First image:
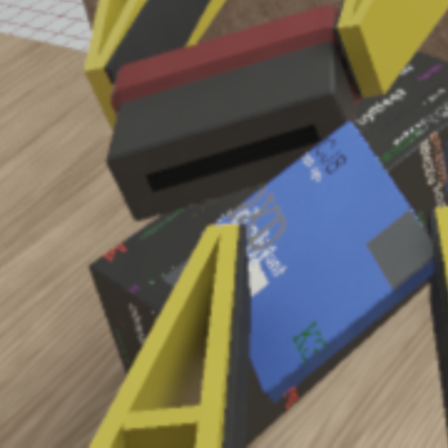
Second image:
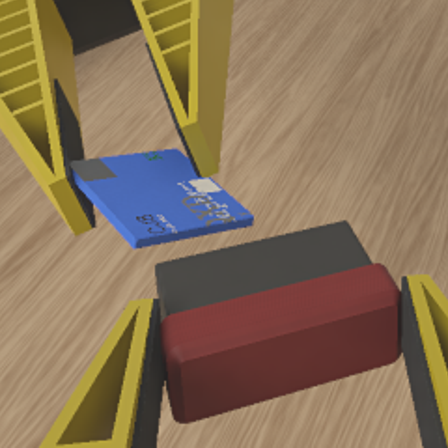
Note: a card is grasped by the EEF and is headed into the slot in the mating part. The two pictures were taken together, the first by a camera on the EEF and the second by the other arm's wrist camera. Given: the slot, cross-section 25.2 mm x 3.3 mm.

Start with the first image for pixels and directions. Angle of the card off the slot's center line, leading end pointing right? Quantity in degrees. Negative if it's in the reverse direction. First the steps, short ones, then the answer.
Leading end at (280, 181)
30 mm back along its center line: (352, 315)
If it were straight, that would be at (276, 348)
The difference has a component of 74.5 px right
At about 8.96 px/mm, that's 74.5 / 8.96 = 8.3 mm
Its back end leans asin(8.3 / 30) = 16° that way, so its leading end points left
Answer: -16
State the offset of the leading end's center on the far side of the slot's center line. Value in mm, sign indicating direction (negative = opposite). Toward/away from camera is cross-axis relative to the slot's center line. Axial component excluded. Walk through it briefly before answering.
The first image: leading end at (280, 181), slot at (233, 158)
The second image: leading end at (197, 232), slot at (256, 268)
Let g be the gap along the axis, d the offset away from the first image's camera, and s the offset to the right in the first image
s ≈ 6.7 mm
In the first image it looks 2.7 mm out along the axis: 0.59 g + 0.81 d - 0.02 s = 2.7
In the second image it looks 10.2 mm out along the axis: 0.63 g - 0.77 d - 0.09 s = 10.2
Solving: g = 11.3 mm, d = -4.8 mm
Answer: -4.8
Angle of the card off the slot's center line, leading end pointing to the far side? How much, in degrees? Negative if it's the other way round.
7
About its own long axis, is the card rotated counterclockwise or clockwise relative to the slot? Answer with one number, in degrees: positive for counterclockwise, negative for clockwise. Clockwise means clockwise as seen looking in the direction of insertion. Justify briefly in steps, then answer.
Across its leading end, its midline runs from (206, 238) to (353, 125)
Matched to the slot, that would run from (196, 223) to (361, 140)
So it's rolled about 14° counterclockwise
Answer: 14
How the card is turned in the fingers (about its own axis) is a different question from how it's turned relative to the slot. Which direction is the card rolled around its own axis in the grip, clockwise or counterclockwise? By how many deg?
Counterclockwise, 30°
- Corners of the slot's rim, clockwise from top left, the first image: (144, 175), (314, 123), (321, 141), (152, 192)
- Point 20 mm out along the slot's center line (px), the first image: (225, 253)
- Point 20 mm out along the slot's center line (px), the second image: (230, 206)
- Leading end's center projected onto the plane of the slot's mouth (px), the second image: (210, 269)
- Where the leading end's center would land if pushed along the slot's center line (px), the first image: (282, 131)
